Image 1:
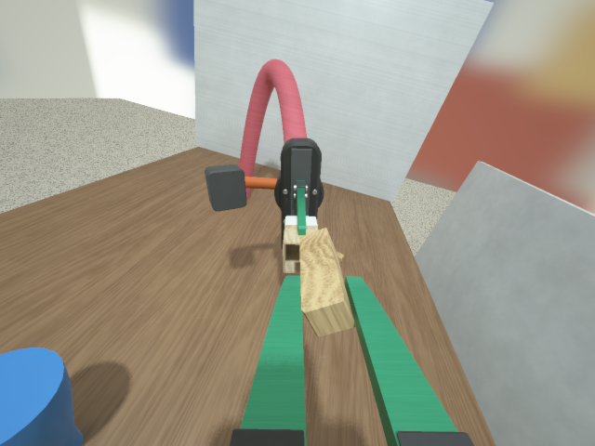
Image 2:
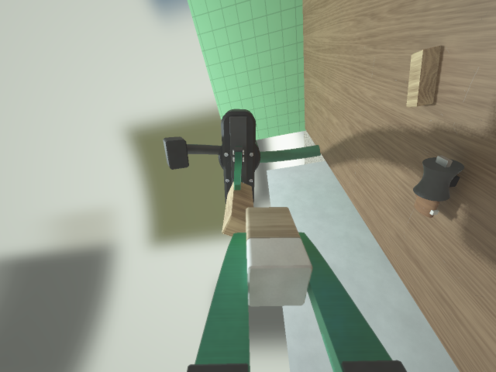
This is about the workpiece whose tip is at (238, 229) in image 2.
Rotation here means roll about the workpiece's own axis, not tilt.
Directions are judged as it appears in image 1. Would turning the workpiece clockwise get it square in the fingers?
yes
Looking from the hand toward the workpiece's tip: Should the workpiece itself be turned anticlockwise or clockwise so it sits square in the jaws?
clockwise
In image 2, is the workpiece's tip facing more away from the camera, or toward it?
toward
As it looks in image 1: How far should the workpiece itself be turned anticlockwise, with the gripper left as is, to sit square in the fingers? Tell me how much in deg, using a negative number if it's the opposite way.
-24
